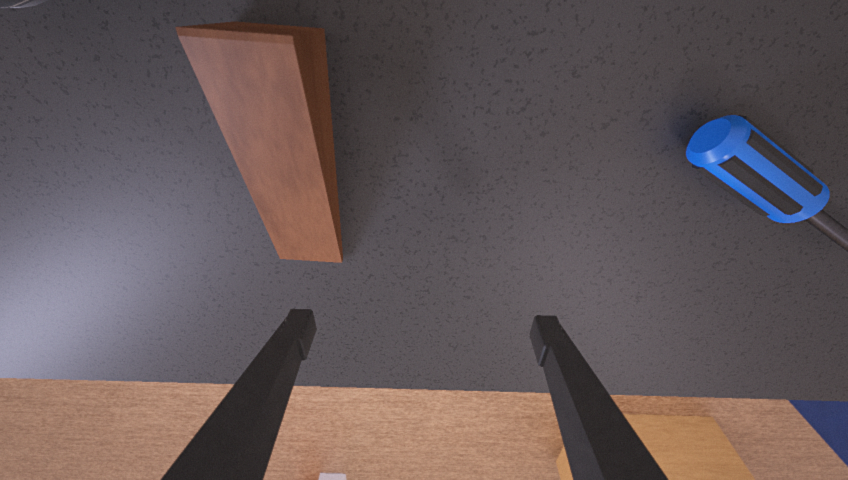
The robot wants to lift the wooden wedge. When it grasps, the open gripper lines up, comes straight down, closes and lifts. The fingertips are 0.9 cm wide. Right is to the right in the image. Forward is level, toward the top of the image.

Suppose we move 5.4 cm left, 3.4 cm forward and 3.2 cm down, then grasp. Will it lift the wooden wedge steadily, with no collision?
Yes

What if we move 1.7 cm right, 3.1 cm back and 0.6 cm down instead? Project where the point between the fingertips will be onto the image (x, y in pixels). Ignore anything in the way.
(461, 360)

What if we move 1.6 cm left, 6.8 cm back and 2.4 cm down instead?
(395, 372)

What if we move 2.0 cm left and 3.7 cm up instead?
(354, 414)

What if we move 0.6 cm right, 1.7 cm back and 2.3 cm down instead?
(436, 310)

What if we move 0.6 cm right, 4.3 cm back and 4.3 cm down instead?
(435, 317)

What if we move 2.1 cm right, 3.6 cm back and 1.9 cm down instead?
(466, 344)

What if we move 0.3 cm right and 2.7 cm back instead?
(430, 364)
